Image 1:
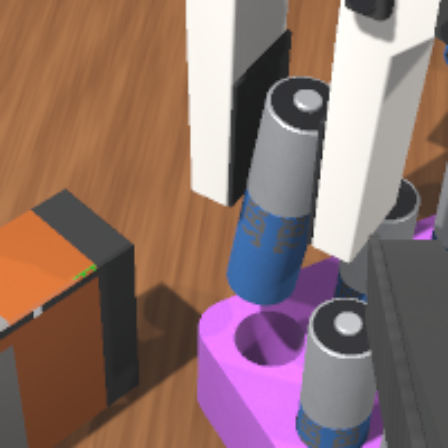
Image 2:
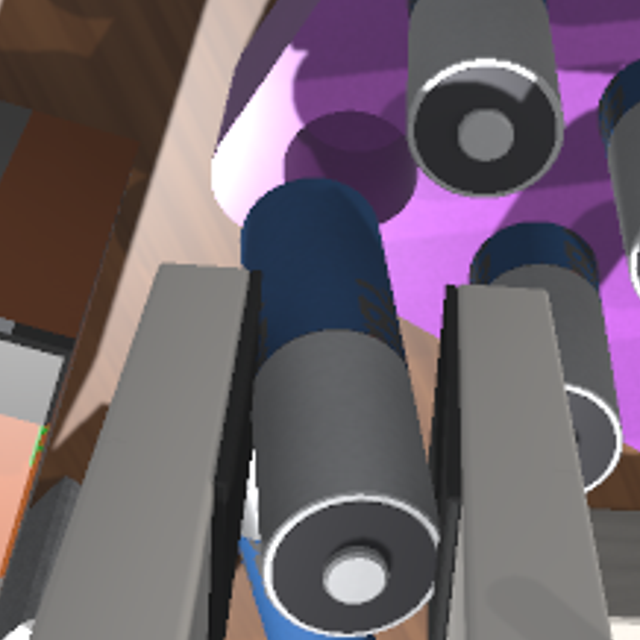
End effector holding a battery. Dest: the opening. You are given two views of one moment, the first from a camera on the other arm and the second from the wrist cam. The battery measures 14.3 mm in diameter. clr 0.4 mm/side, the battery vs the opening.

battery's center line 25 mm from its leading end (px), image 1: (282, 197)
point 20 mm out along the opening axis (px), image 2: (342, 265)
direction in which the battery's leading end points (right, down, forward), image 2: [-0.13, -0.43, 0.89]
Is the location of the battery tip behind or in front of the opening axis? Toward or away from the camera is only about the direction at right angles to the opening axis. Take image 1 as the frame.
behind
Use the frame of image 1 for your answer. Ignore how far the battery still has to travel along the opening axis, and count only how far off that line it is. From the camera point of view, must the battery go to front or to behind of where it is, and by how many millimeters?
To front, 2.3 mm
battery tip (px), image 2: (310, 236)
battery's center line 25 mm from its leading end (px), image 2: (329, 379)
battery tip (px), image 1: (261, 278)
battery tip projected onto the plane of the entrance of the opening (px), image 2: (319, 162)
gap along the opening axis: 16.2 mm
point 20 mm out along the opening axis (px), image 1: (275, 275)
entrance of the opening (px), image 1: (269, 338)
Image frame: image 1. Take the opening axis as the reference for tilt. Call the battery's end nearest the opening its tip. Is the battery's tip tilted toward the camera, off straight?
No.
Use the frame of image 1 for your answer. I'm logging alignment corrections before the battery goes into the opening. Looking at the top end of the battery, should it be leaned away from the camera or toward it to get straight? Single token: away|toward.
away
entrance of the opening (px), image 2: (350, 171)
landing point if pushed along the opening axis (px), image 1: (257, 328)
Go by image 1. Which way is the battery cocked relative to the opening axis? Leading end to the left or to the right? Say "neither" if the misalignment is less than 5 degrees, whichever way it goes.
left
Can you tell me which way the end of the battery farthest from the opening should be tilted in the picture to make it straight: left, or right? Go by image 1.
Left
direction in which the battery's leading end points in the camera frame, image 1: [-0.16, 0.64, 0.76]
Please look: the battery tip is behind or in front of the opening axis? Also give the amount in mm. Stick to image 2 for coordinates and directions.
0.7 mm in front
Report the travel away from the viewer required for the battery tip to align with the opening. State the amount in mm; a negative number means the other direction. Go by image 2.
0.7
